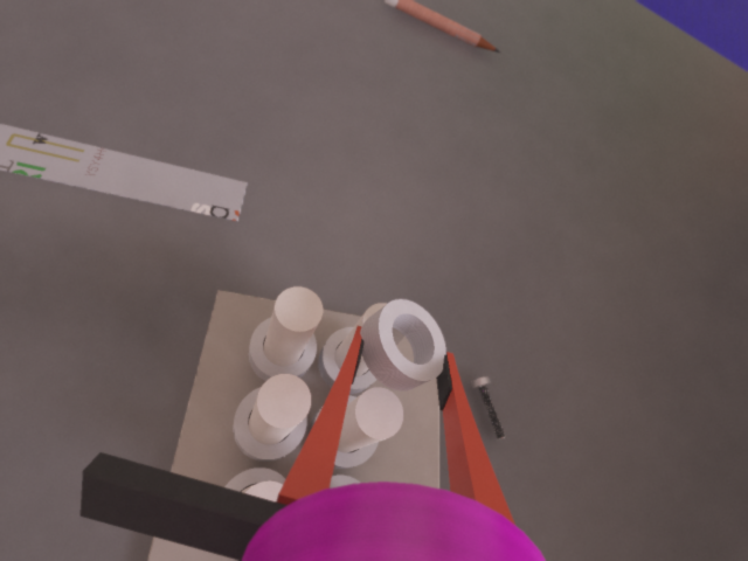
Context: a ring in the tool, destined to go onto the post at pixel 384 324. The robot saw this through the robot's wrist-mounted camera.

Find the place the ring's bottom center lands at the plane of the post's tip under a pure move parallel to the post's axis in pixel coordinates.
(388,354)
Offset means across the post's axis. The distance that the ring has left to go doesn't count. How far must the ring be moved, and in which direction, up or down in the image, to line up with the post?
13.0 mm up
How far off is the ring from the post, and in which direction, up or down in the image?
13.0 mm down
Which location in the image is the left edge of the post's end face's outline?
(362,321)
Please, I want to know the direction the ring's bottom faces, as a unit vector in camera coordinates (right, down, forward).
[-0.58, 0.47, 0.67]
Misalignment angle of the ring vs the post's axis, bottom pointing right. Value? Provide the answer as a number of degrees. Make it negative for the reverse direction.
-18.2
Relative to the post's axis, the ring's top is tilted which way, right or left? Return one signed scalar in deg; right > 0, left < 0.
18.2
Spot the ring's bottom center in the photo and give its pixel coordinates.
(393,350)
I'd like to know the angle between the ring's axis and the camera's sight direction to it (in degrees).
44.9
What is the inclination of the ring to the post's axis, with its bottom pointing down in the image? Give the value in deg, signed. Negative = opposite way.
6.7
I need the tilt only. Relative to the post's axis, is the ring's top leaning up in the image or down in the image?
Up
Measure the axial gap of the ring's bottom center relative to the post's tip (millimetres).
5.6
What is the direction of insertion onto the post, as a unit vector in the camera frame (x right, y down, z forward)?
[-0.30, 0.43, 0.85]
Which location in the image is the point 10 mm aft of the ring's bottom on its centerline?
(409,341)
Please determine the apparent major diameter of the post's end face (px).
46
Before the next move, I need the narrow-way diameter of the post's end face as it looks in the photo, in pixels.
40
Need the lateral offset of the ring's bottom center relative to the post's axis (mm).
13.1
